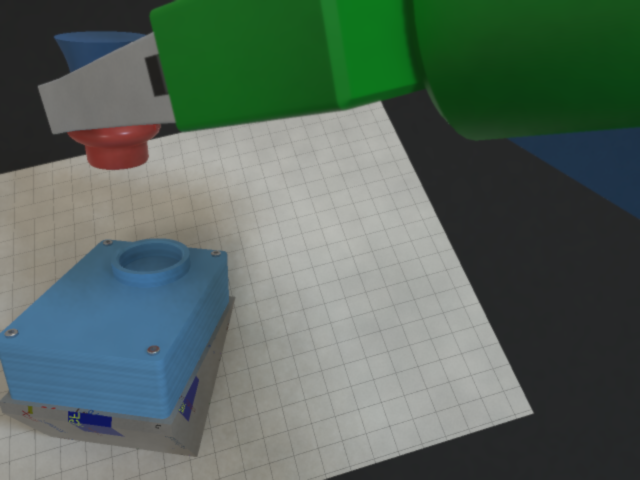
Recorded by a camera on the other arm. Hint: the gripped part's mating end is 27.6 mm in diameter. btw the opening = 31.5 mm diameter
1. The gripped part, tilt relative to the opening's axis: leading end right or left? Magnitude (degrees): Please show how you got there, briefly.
Leading end at (119, 160)
50 mm back along its center line: (104, 50)
If it were straight, that would be at (104, 50)
The difference has a component of 0.0 px right
At about 2.46 px/mm, that's 0.0 / 2.46 = 0.0 mm
Its rear end leans asin(0.0 / 50) = 0° that way
Answer: 0 degrees
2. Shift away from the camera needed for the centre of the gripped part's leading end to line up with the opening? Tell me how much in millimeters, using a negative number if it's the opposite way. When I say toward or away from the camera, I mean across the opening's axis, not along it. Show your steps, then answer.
Leading end at (119, 160), opening at (150, 255)
Gap along the axis ≈ 49.9 mm
Pushed straight in, it lands at (131, 253)
Its miss has a component of 4.3 px away from the camera
Scale that way ≈ 0.9 px/mm
Offset = 4.3 / 0.9 = 4.8 mm
Answer: -4.8
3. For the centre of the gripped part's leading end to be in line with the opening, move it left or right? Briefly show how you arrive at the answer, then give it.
Leading end at (119, 160), opening at (150, 255)
Gap along the axis ≈ 49.9 mm
Pushed straight in, it lands at (131, 253)
Its miss has a component of 19.4 px left
Scale that way ≈ 2.04 px/mm
Offset = 19.4 / 2.04 = 9.5 mm
Answer: Right
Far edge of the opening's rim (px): (148, 241)
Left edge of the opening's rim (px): (118, 259)
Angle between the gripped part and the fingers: 74 degrees
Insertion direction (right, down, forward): [-0.04, 0.89, 0.45]
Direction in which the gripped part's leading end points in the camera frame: [-0.04, 0.89, 0.45]
